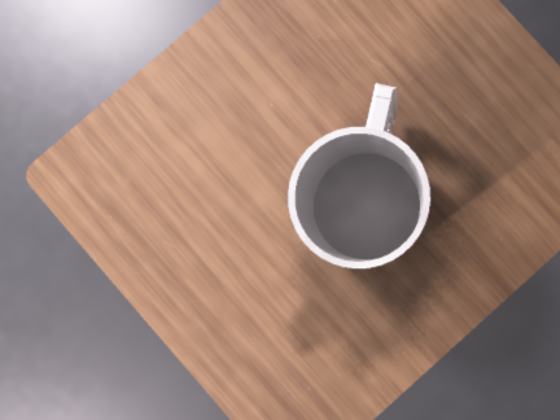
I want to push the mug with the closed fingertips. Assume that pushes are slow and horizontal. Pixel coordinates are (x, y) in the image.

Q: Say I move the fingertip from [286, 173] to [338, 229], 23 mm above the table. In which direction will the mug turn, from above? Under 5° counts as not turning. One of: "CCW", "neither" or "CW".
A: CCW
